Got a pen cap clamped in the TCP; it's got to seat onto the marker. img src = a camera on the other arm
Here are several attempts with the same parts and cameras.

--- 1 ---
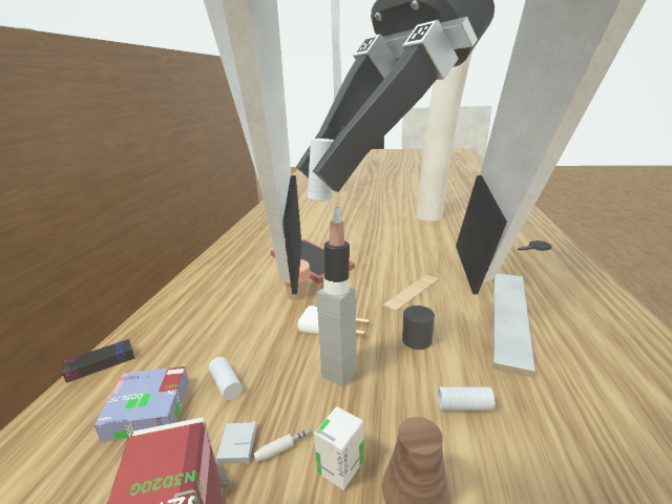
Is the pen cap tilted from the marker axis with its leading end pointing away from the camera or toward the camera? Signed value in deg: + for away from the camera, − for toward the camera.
0.9
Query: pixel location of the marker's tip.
(337, 207)
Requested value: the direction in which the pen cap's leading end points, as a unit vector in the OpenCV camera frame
[-0.08, 0.93, 0.37]

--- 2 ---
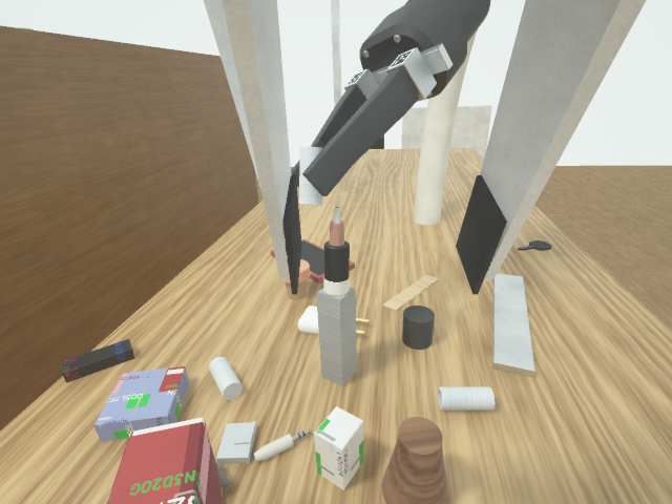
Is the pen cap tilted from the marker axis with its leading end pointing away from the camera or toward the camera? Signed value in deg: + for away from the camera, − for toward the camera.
-12.6
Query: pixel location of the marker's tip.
(337, 207)
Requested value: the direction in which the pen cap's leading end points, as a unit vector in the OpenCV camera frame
[-0.03, 0.99, 0.14]

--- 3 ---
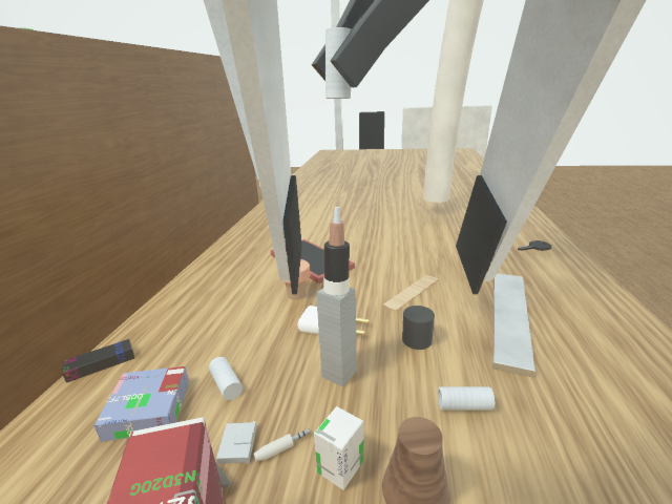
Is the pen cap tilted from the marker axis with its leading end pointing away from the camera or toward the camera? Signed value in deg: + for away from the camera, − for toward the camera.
0.0
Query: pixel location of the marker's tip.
(337, 207)
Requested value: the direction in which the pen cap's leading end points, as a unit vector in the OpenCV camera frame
[-0.01, 0.93, 0.36]

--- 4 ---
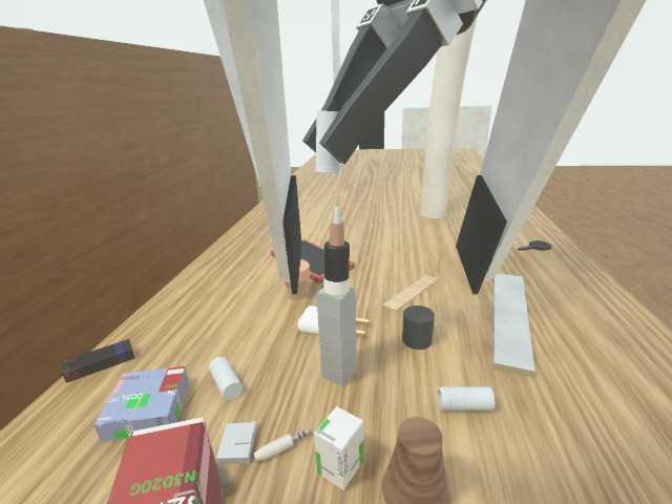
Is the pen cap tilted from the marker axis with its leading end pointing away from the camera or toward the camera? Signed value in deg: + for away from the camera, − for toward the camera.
-2.6
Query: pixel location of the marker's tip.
(337, 207)
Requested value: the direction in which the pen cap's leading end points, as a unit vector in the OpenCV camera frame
[-0.04, 0.95, 0.31]
